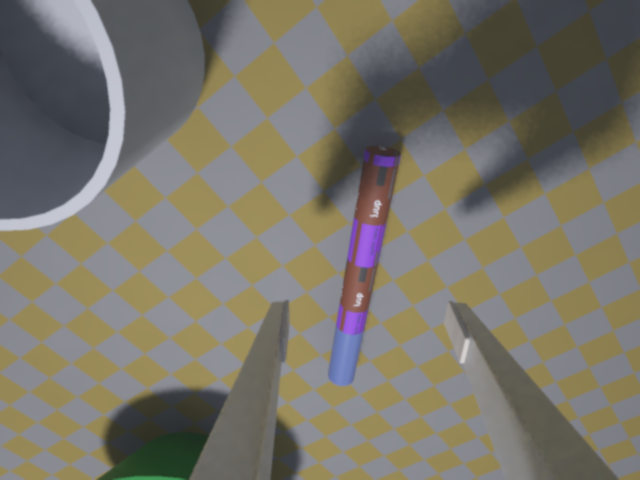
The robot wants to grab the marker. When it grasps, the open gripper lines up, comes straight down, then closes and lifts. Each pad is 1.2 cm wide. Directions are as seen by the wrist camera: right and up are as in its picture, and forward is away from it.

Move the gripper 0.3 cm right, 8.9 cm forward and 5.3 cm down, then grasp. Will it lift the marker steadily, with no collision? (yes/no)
yes
